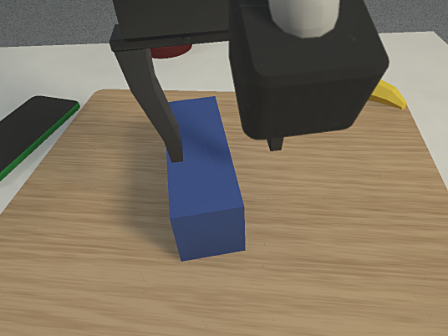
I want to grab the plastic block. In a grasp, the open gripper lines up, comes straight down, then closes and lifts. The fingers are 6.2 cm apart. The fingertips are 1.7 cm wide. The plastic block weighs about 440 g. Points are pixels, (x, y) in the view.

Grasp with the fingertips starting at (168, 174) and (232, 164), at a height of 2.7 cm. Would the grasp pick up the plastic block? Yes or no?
Yes
